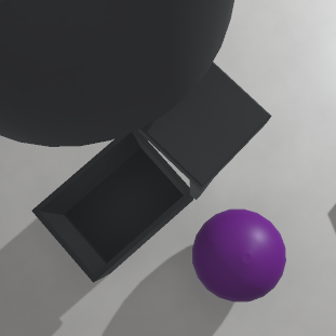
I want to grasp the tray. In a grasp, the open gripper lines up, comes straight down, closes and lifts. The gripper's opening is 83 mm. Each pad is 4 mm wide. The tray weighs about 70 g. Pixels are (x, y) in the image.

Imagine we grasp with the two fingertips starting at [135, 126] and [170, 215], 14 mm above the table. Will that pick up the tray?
No.
